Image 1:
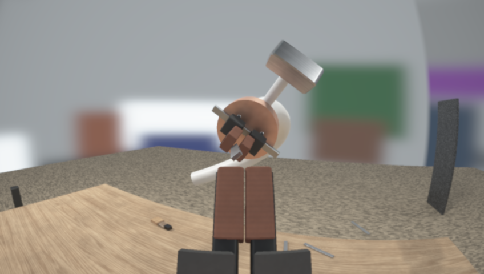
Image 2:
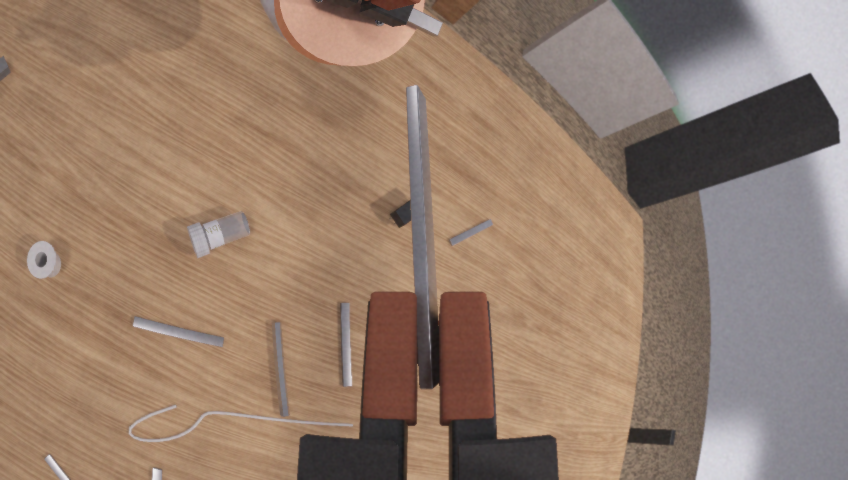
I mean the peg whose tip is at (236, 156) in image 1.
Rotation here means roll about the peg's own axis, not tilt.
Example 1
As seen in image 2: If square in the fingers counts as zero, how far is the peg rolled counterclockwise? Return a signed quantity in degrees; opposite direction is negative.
+16
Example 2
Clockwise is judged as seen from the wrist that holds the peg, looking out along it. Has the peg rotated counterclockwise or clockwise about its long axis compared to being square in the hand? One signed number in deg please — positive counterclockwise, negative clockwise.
+16
